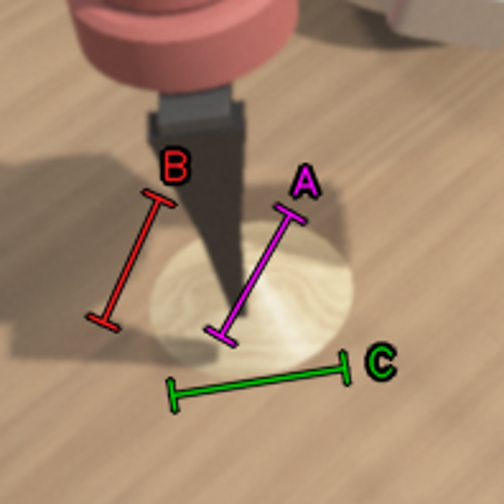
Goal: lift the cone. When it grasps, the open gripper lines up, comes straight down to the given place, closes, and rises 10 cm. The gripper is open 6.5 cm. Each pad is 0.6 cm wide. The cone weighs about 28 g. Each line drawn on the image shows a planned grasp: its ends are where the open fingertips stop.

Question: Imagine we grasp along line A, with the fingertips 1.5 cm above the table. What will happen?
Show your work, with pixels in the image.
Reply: Open fingertips: (220, 336) and (290, 214)
Way in: clear.
The fingers overlap it by 0.9 cm from their tips.
They meet a corner or a slope.
That's too steep for friction to hold.
Answer: It slips out of the fingers as they lift.
